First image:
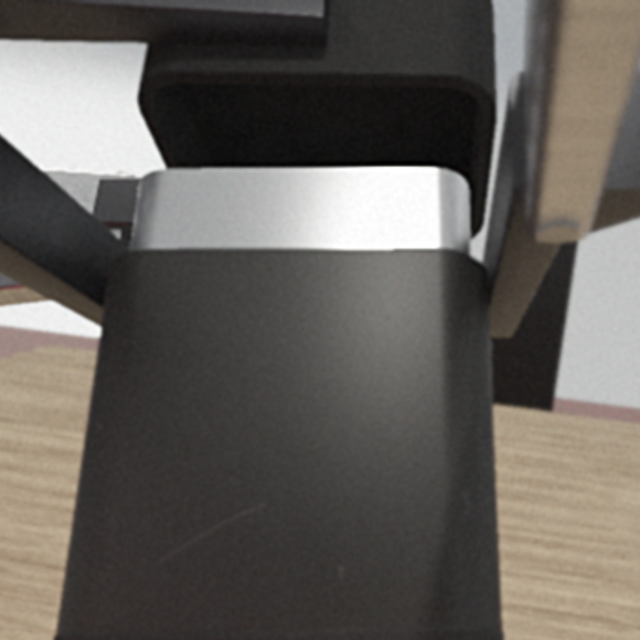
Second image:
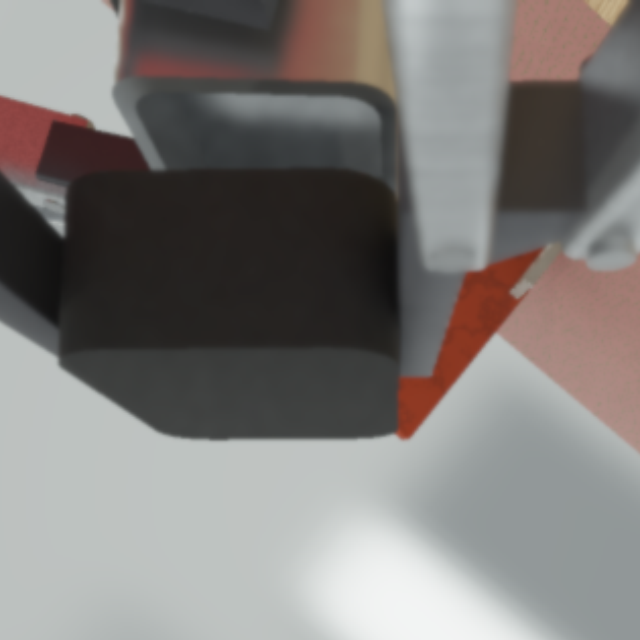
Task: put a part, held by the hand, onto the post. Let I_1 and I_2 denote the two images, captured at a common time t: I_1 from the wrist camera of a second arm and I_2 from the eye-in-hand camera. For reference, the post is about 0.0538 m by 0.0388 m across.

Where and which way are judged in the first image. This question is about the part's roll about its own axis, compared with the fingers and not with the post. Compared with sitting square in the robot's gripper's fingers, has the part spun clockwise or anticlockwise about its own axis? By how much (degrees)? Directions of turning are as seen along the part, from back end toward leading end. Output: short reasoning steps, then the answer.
Across its leading end, its midline runs from [166, 172] to [490, 176]
Square in the fingers, that would run from [166, 172] to [490, 176]
So it's rolled about 0°
Answer: 0°
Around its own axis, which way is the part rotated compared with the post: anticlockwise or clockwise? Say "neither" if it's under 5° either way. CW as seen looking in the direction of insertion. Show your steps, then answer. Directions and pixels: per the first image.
Across its leading end, its midline runs from [166, 172] to [490, 176]
Matched to the post, that would run from [166, 172] to [490, 176]
So it's rolled about 0°
Answer: neither
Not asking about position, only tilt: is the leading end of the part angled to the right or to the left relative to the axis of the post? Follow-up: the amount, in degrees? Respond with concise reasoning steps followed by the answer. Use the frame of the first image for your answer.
Leading end at [328, 174]
20 mm back along its center line: [334, 91]
If it were straight, that would be at [332, 88]
The difference has a component of 2.9 px to the right
At about 5.24 px/mm, that's 2.9 / 5.24 = 0.6 mm
Its back end leans asin(0.6 / 20) = 2° that way, so its leading end points to the left
Answer: 2° left
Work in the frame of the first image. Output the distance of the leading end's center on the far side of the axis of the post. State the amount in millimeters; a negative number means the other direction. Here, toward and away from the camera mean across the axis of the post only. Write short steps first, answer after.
The first image: leading end at [328, 174], post at [317, 240]
The second image: leading end at [260, 263], post at [278, 186]
Let g be the gap along the axis, d the offset away from the first image's camera, and s the offset to the right in the first image
s ≈ 1.6 mm
In the first image it looks 11.8 mm out along the axis: 0.83 g - 0.55 d = 11.8
In the second image it looks -2.1 mm across the axis (right is positive): 0.94 d + 0.33 s = -2.1
Solving: g = 12.4 mm, d = -2.8 mm
Answer: -2.8
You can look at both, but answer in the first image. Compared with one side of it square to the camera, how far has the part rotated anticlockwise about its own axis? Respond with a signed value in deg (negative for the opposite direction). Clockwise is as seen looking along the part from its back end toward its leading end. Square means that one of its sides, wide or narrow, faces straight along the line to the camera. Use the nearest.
-10
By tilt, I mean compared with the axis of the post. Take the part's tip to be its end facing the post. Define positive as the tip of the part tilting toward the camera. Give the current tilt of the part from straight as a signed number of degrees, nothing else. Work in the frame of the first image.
2
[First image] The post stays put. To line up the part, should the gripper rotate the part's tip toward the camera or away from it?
Rotate the tip 2° away from the camera.
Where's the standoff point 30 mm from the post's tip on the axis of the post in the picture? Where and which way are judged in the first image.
[322, 107]
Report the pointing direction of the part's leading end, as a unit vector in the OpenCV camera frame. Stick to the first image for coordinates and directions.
[-0.01, 0.93, -0.36]
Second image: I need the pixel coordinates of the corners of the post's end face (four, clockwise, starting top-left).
[98, 74], [397, 82], [397, 261], [199, 255]
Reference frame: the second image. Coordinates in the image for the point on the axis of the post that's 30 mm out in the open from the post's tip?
[266, 365]
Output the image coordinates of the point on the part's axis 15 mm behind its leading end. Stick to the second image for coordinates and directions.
[258, 353]
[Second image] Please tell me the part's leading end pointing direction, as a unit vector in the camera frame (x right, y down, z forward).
[-0.01, -0.99, 0.13]
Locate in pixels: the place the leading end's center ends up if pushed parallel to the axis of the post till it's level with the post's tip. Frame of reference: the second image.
[264, 192]
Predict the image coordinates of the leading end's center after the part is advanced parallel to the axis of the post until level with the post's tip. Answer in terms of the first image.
[326, 231]
